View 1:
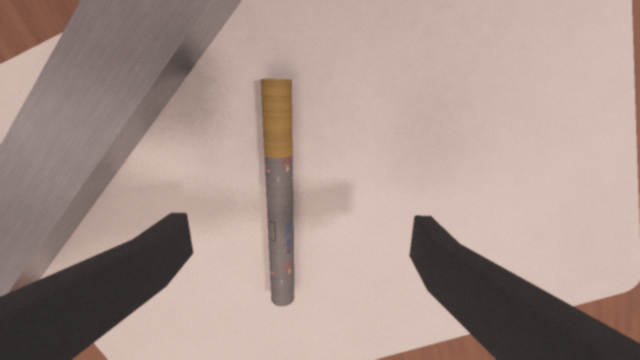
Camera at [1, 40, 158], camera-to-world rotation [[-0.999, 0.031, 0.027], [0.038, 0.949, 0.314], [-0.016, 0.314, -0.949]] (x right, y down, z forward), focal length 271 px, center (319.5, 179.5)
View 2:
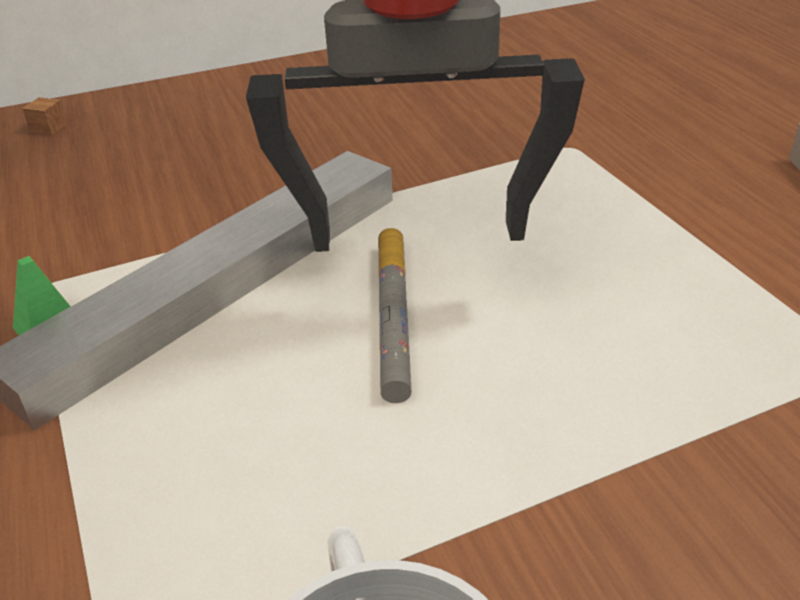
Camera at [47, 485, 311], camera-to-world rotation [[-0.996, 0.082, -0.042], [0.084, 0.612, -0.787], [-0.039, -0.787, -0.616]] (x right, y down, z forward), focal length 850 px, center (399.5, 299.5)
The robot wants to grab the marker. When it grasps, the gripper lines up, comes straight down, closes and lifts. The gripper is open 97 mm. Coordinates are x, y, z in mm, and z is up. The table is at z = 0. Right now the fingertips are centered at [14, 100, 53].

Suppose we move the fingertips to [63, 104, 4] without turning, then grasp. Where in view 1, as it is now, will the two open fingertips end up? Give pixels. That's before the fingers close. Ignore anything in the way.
[150, 202] and [306, 203]

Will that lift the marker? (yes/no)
yes
